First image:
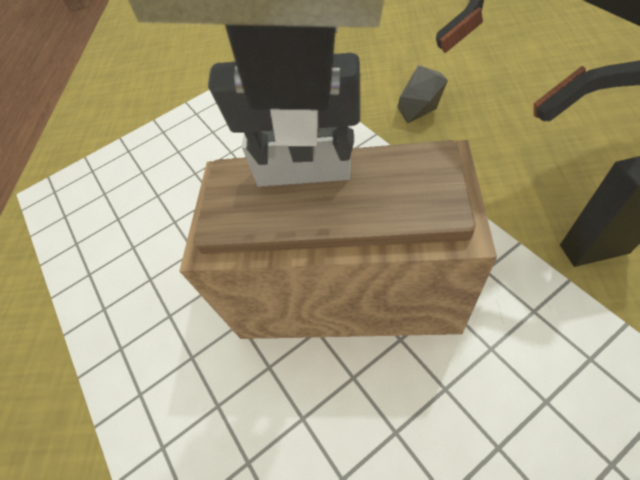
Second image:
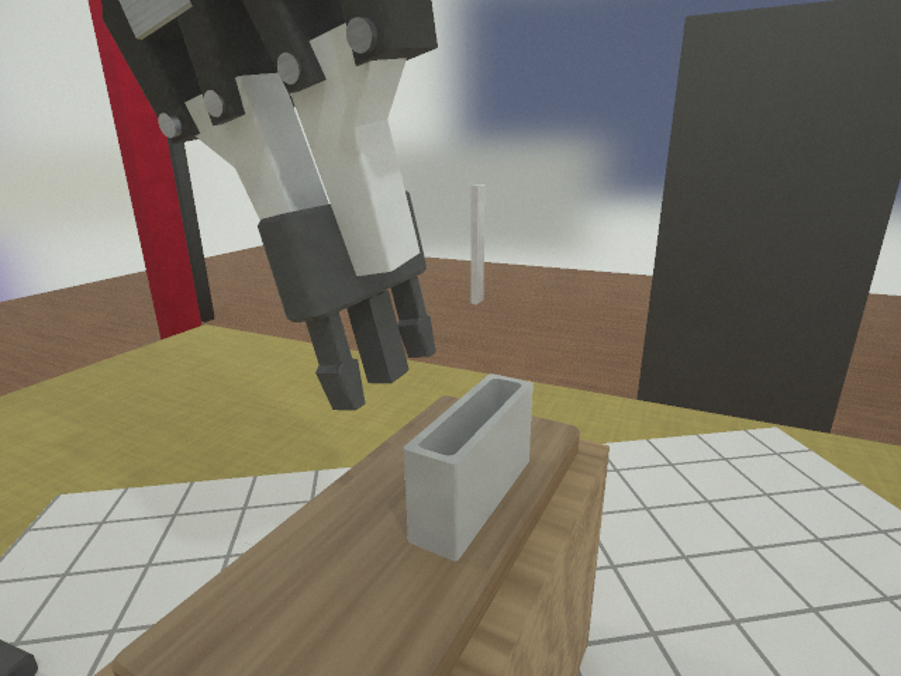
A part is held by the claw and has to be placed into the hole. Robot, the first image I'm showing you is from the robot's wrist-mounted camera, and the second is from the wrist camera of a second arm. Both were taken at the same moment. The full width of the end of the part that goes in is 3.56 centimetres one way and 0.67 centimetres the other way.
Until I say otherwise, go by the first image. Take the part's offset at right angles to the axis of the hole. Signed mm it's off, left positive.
-1.5 mm

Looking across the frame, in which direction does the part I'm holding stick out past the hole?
To the right.

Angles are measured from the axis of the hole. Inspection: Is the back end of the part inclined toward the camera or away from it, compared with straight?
The back end is inclined 13° toward the camera.

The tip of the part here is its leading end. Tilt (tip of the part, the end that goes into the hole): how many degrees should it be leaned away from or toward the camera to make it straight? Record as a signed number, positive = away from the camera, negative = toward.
-13°

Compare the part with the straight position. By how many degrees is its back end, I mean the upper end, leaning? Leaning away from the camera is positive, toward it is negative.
-13°

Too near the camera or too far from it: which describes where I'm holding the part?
Too near the camera.

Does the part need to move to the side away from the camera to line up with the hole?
Yes
